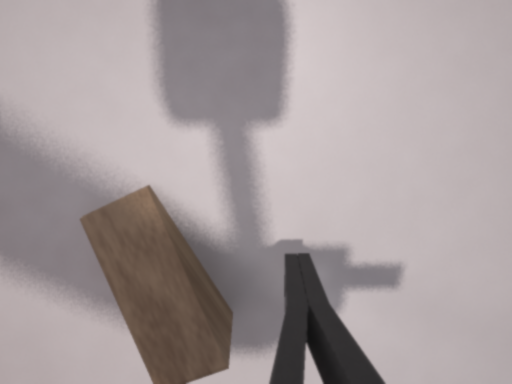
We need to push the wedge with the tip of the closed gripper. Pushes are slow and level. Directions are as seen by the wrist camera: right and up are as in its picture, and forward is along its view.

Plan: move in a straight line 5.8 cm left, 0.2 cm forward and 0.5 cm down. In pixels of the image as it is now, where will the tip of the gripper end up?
(160, 282)

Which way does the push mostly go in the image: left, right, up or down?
left

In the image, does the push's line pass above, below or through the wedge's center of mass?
Above it

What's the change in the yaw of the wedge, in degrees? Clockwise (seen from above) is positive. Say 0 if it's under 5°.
-20

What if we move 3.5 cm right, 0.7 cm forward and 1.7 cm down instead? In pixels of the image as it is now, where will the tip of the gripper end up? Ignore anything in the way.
(372, 305)

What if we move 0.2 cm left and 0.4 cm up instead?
(291, 262)

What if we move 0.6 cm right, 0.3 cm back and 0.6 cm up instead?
(310, 259)

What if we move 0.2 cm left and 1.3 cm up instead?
(292, 241)
